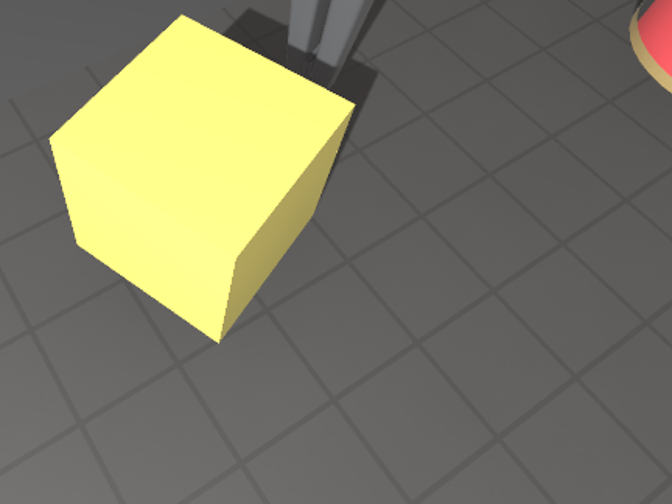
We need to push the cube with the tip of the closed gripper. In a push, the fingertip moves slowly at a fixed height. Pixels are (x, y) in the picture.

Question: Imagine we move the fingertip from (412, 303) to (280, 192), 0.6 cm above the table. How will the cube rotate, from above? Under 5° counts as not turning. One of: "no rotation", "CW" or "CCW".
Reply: CCW
